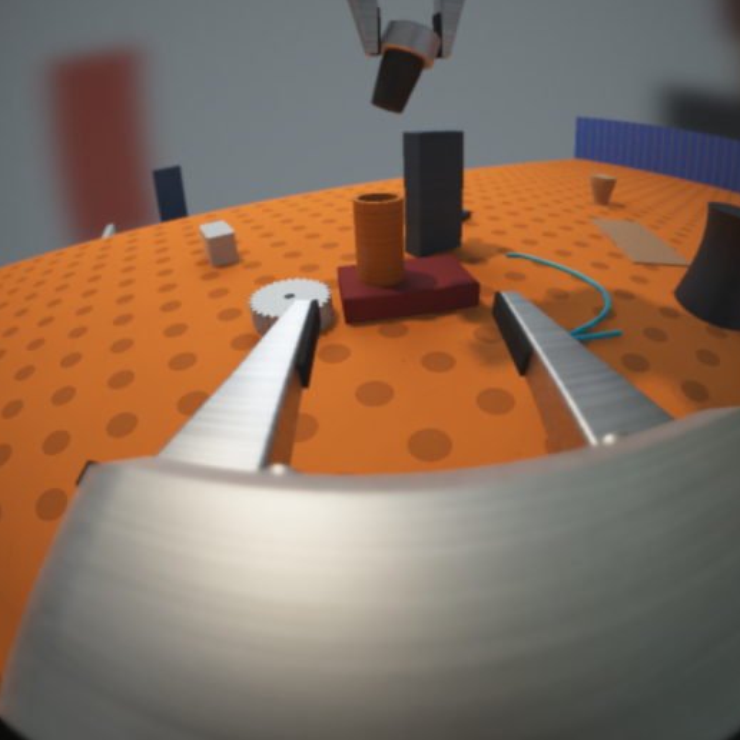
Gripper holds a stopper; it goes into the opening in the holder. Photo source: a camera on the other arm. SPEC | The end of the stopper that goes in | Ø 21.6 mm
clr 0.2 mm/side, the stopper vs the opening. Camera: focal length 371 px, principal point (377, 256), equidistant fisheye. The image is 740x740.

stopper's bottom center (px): (386, 107)
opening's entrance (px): (377, 197)
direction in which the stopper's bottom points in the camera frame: [-0.32, 0.92, 0.22]
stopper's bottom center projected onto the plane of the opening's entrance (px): (389, 197)

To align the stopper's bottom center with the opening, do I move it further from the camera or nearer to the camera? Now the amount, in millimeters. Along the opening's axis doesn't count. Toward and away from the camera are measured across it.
Unclear from this view: probably between 7.0 mm nearer and 9.0 mm further. A closer look or another angle would help.

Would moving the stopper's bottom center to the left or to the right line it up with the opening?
left

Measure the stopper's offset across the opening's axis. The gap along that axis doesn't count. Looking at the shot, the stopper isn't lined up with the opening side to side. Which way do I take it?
Left

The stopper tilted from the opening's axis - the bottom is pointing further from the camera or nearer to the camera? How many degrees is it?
nearer, 8°

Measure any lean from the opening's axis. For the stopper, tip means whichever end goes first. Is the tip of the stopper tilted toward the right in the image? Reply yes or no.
no
